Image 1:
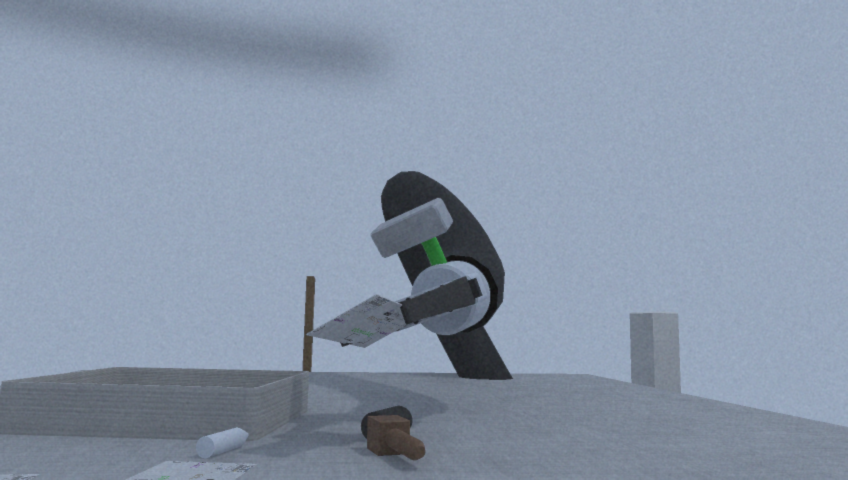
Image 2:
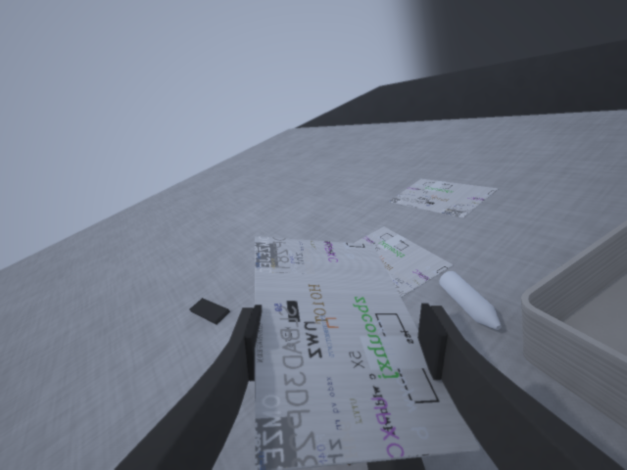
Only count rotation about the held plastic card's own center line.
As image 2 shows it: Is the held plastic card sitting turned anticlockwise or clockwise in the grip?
clockwise
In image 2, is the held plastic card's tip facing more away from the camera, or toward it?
away
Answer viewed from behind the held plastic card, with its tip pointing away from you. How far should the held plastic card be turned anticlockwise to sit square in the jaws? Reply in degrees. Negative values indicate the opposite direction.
12
